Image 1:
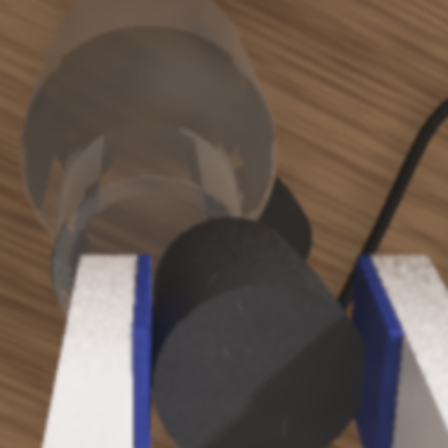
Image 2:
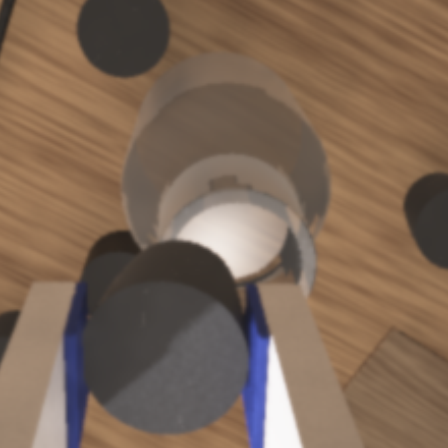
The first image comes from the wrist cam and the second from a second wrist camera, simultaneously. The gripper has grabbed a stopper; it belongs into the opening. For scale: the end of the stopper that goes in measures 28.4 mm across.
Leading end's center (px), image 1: [226, 284]
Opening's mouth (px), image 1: [151, 271]
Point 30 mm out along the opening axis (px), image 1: [154, 356]
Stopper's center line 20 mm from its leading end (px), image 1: [247, 342]
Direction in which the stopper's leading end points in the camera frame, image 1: [-0.08, -0.38, 0.92]
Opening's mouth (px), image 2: [235, 266]
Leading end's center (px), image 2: [179, 294]
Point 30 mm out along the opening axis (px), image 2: [242, 322]
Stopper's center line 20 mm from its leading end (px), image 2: [169, 333]
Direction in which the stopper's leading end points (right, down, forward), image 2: [0.10, -0.34, 0.94]
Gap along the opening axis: 11 mm
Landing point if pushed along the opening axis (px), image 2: [179, 276]
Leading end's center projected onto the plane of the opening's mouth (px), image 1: [221, 258]
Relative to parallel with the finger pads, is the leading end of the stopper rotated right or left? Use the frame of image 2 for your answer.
Right
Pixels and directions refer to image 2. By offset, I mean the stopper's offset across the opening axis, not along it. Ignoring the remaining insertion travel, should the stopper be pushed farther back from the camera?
No.
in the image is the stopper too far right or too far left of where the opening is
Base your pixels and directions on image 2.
too far left
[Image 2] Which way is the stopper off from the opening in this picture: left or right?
left
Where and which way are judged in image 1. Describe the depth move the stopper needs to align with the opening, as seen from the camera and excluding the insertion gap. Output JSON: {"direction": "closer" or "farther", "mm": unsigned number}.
{"direction": "farther", "mm": 1}
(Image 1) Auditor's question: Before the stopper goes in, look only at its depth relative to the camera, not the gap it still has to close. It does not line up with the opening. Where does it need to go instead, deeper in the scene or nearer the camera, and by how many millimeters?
Deeper in the scene, 1 mm
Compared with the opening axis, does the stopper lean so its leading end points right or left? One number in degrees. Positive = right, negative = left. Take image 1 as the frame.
-4
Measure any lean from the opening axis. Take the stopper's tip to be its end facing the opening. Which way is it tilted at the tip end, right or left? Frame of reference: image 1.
left
